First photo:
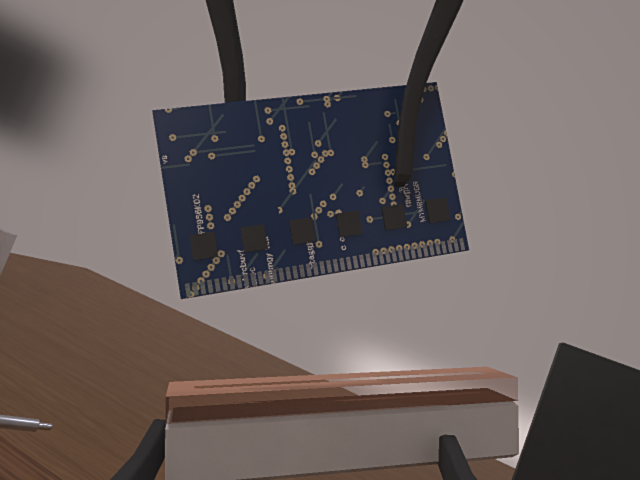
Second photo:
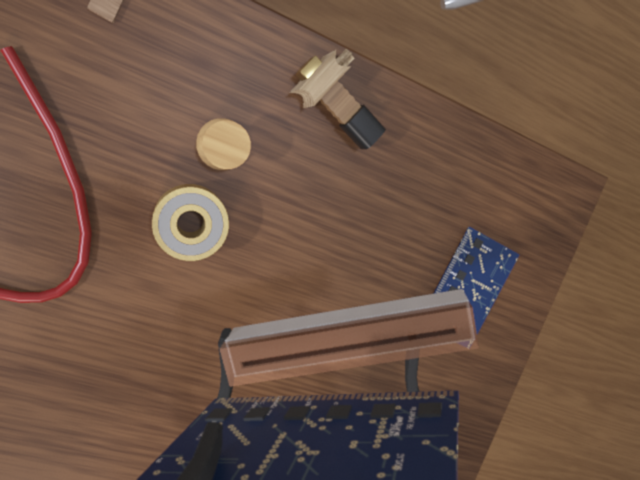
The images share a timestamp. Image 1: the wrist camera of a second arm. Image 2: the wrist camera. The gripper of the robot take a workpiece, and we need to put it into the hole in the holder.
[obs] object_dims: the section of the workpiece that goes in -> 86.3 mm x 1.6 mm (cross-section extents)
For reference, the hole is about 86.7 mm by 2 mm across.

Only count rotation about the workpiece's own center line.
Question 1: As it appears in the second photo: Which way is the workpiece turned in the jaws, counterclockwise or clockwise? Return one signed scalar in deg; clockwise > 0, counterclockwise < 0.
-14
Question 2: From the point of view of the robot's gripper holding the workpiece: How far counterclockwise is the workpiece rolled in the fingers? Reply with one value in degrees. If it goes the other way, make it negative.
+14
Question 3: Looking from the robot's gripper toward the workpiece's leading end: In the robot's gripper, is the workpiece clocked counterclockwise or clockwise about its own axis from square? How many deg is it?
14 deg counterclockwise
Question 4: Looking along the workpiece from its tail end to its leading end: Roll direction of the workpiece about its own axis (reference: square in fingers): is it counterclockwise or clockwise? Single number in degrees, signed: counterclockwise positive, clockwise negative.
+14
